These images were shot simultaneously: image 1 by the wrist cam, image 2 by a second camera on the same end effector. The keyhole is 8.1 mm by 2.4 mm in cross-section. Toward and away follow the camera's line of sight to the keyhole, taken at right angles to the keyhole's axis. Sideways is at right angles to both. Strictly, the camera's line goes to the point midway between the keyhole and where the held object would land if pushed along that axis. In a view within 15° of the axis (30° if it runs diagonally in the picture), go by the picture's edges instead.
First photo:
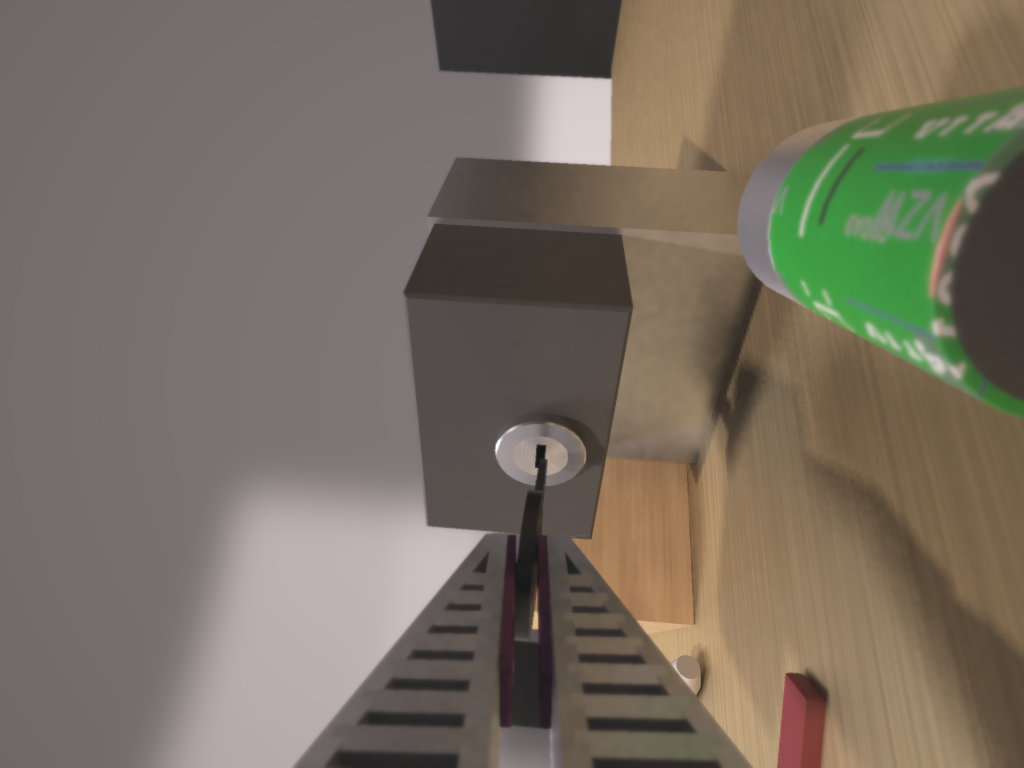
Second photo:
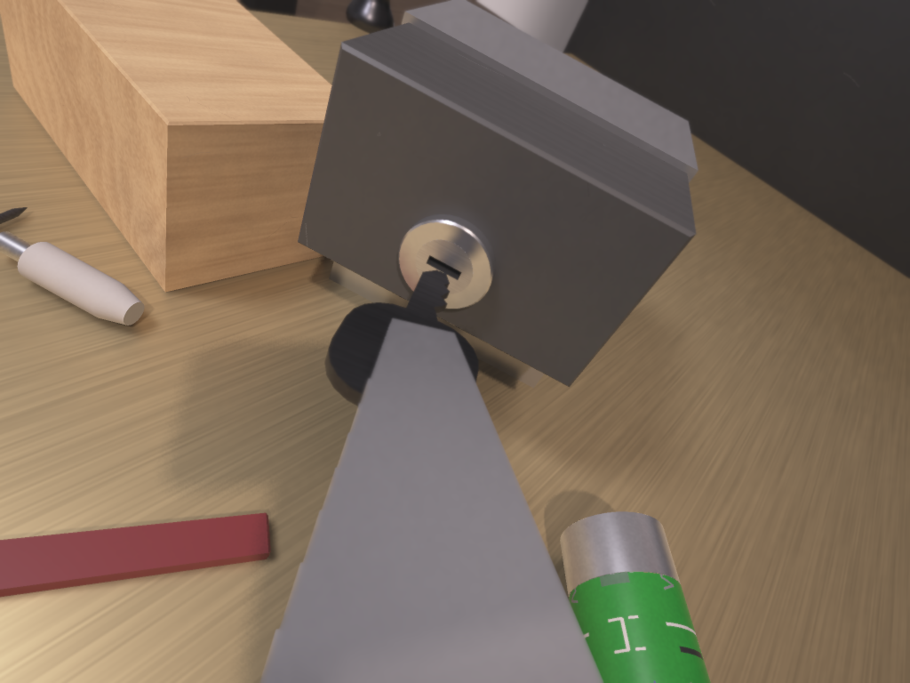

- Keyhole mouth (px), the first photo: [540, 456]
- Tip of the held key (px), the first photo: [543, 462]
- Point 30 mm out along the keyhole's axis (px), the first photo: [534, 561]
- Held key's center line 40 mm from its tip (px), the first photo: [524, 600]
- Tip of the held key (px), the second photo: [440, 275]
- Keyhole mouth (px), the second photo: [443, 267]
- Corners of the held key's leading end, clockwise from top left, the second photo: [436, 270], [446, 274], [443, 280], [434, 276]
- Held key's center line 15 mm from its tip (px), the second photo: [425, 311]
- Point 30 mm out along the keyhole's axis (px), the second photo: [392, 345]
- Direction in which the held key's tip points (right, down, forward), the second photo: [0.17, -0.58, 0.80]
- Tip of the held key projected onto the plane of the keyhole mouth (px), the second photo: [443, 270]
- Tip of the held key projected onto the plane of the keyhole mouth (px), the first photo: [543, 456]

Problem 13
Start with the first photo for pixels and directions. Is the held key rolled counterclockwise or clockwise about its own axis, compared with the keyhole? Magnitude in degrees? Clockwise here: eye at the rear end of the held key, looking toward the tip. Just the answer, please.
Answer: Counterclockwise, 2°

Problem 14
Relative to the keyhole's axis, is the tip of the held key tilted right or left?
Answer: Right

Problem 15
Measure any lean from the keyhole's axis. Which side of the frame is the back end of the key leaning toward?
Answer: Left

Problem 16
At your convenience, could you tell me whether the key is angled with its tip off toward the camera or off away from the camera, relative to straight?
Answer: Away

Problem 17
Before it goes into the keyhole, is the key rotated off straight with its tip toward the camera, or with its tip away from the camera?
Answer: It's rotated with its tip away from the camera.
